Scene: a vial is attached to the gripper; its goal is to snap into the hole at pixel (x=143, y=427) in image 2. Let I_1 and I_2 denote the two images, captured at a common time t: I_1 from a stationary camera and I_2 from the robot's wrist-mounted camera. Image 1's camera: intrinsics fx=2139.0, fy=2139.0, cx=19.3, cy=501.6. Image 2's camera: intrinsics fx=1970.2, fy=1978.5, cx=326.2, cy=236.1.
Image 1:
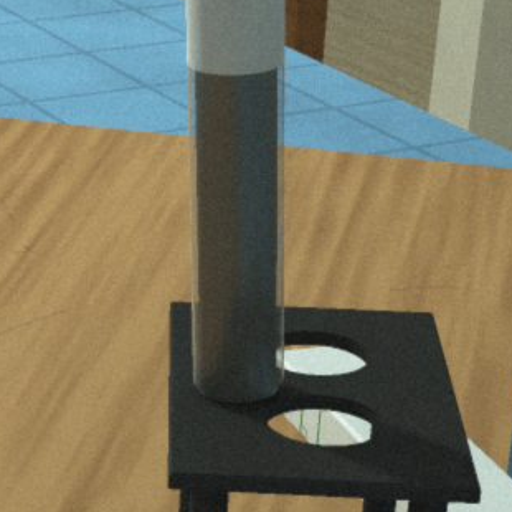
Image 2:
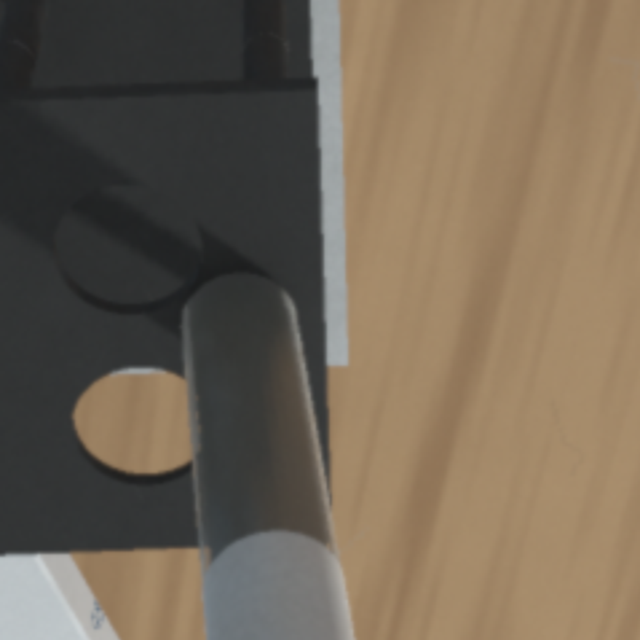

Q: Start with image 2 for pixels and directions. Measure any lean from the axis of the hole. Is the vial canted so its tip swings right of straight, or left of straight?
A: Left
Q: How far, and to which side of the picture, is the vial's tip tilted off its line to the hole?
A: 4.2° to the left
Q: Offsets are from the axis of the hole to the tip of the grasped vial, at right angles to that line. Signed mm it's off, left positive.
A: -9.6 mm
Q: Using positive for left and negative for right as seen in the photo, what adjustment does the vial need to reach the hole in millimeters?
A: +9.6 mm
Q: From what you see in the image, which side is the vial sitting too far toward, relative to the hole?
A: The right
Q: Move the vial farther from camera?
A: Yes
